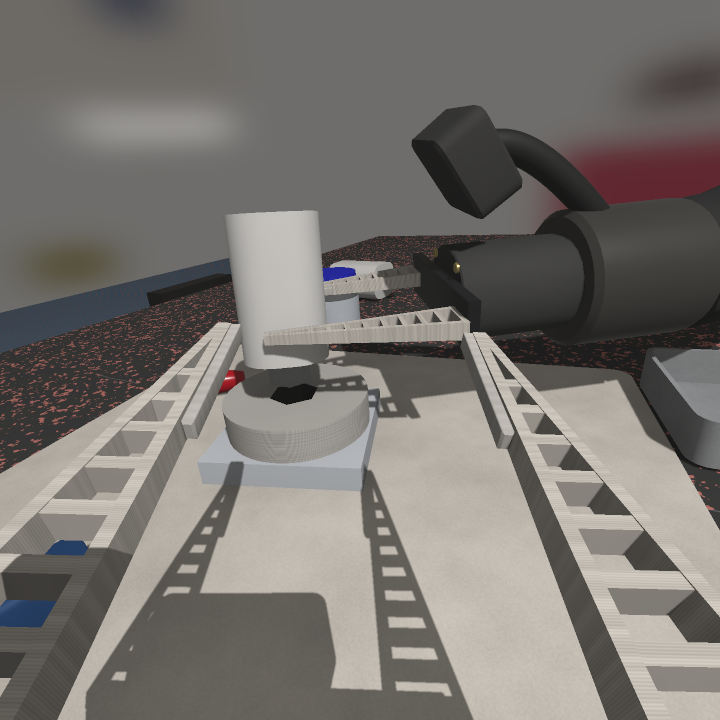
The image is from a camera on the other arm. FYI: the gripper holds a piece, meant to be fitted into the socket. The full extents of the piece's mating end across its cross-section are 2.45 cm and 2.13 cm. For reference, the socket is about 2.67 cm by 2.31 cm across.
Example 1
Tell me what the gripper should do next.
Tilt the piece's upper end 4° toward the viewer, pivoting on its tip. Roll it 17° clockwise, as seen from its upper end. Move the piece 1 mm to the right and 2 mm toward the viewer. Then slide it straight in.
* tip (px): (290, 379)
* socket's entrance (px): (294, 392)
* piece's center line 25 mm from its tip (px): (285, 334)
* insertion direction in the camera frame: [0.07, 0.92, 0.38]
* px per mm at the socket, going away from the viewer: 0.8
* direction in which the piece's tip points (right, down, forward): [0.05, 0.95, 0.31]
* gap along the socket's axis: 7 mm
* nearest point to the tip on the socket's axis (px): (292, 380)
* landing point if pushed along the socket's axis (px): (292, 391)
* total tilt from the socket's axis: 5°
